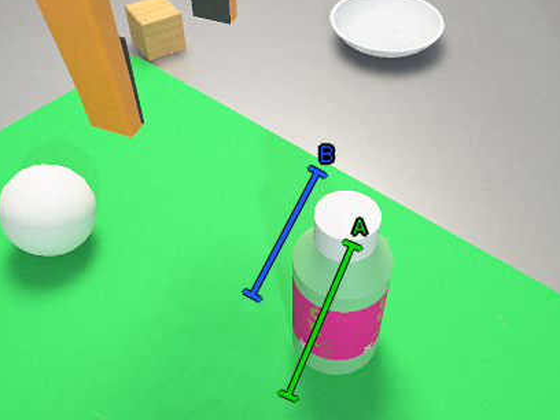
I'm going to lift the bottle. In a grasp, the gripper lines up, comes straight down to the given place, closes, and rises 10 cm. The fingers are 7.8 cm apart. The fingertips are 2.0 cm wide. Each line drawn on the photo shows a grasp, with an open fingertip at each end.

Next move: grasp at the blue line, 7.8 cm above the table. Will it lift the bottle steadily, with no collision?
No
